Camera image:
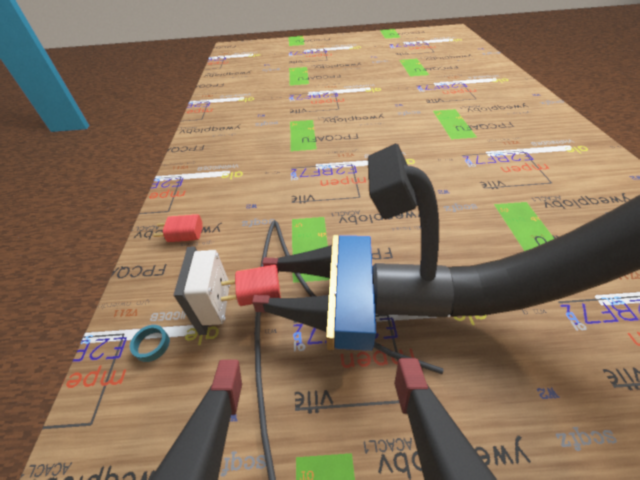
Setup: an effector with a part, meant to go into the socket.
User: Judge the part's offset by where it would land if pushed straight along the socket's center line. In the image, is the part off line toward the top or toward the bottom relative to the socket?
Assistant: Toward the bottom
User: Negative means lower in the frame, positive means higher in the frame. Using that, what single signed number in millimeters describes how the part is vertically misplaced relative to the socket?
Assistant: -3.3 mm
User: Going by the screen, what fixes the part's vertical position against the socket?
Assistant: Bring it higher
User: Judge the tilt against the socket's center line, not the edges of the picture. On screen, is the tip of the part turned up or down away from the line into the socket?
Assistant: down
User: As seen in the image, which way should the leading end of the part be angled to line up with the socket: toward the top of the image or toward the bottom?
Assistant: top
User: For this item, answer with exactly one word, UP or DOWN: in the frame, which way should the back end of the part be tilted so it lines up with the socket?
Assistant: DOWN
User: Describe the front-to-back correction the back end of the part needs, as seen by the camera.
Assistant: Leaning toward the camera
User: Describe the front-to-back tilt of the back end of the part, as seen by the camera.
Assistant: Leaning away from the camera
